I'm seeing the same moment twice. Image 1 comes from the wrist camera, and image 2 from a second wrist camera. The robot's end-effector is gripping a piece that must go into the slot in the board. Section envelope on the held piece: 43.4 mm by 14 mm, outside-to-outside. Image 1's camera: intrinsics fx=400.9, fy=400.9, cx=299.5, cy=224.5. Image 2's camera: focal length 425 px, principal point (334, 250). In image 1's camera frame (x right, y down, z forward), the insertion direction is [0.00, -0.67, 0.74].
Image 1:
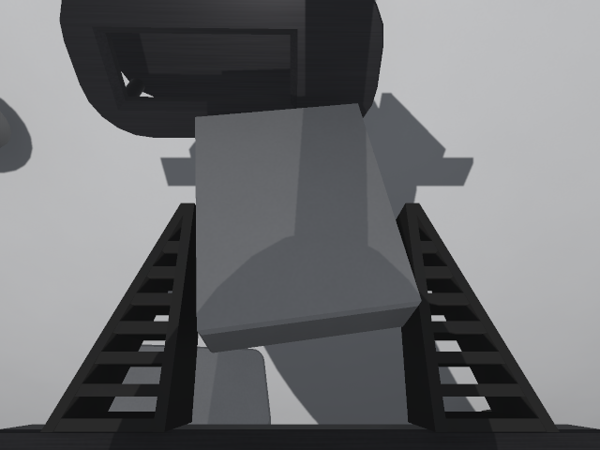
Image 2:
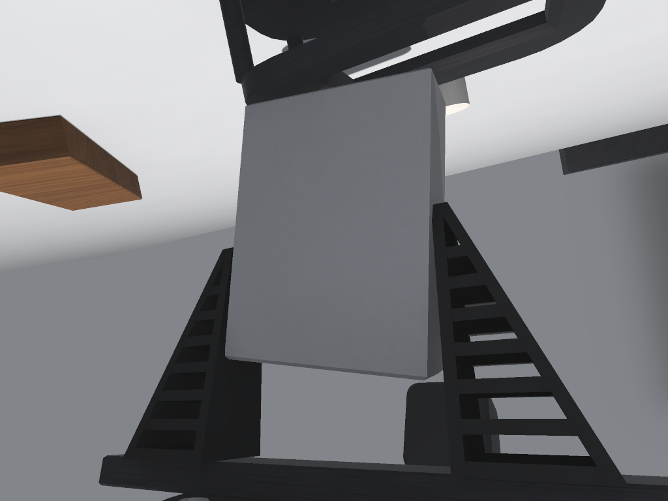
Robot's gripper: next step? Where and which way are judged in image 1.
Swing the piece's rear end 13° to the left and 12° nearer to the camera, pivoting on its leading end. Move the piece 23.6 mm to the left and 5.7 mm nearer to the camera. Then push it straight in.

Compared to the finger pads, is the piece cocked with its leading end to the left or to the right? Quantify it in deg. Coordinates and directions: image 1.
8° left
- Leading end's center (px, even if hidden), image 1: (278, 127)
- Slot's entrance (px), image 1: (201, 72)
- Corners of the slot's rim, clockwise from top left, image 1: (102, 35), (289, 37), (290, 105), (123, 103)
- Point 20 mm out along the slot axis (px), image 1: (186, 105)
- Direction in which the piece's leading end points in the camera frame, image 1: [-0.14, -0.84, 0.53]
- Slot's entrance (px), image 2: (437, 55)
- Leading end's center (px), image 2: (342, 101)
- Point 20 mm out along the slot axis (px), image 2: (453, 140)
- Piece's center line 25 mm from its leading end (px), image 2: (337, 208)
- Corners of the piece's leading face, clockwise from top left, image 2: (250, 104), (428, 67), (441, 98), (278, 126)
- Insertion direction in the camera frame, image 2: [-0.20, -0.98, -0.04]
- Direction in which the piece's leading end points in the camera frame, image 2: [0.05, -0.99, 0.15]
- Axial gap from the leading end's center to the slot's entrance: 6.9 mm
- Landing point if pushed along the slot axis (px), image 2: (336, 71)
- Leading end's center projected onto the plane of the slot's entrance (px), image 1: (279, 116)

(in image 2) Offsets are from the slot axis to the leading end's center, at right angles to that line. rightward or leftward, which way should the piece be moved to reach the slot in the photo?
rightward

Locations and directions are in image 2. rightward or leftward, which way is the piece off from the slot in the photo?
leftward
